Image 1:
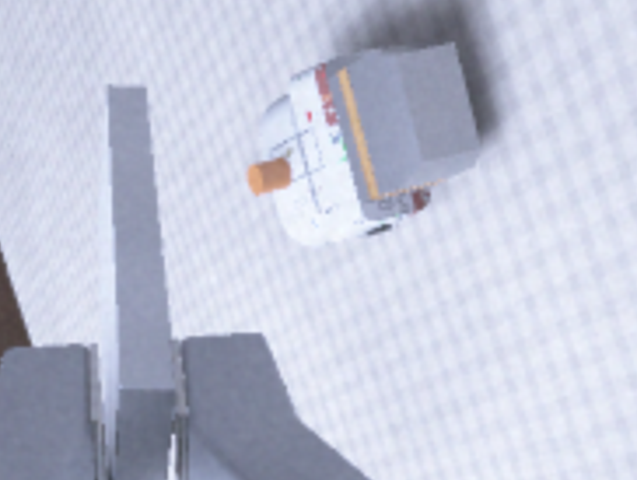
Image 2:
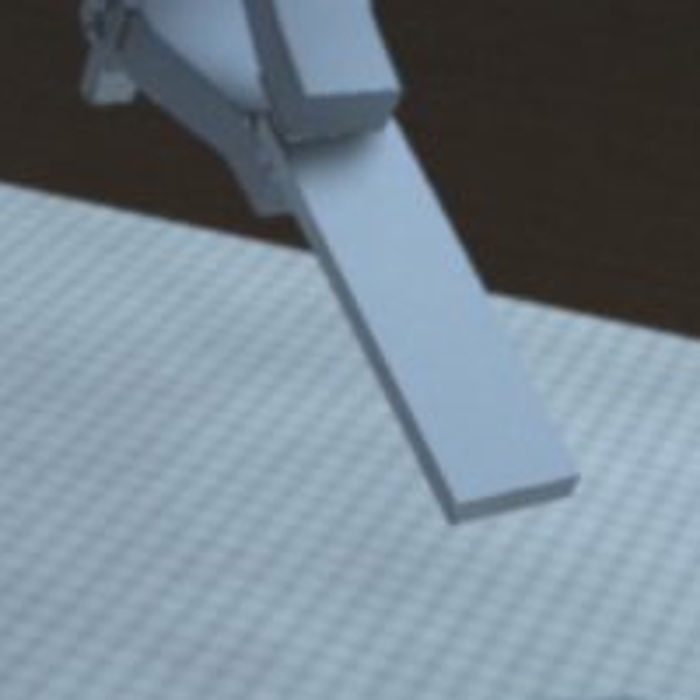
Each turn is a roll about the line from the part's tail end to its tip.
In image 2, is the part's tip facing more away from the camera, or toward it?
toward
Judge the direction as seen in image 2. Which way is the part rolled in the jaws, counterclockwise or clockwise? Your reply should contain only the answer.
counterclockwise
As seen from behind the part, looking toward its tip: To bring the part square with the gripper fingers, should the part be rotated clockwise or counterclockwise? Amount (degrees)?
7° counterclockwise
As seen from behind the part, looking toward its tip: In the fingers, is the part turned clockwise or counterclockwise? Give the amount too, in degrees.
7° clockwise
